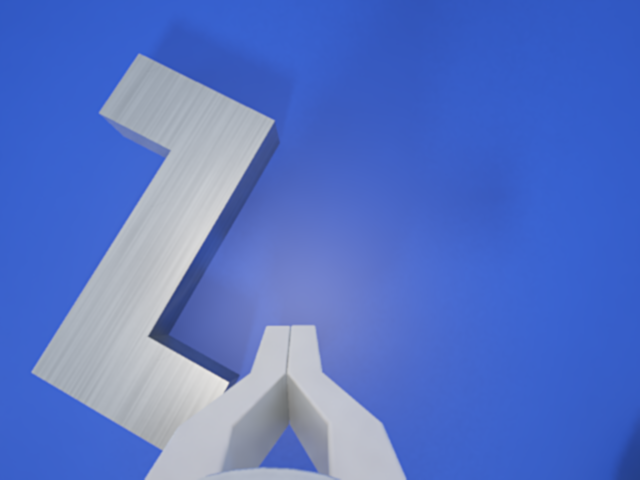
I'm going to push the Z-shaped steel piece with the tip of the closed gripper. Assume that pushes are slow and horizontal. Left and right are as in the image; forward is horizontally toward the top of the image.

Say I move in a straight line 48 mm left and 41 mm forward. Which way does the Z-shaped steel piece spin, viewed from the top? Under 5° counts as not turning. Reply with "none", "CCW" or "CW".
none
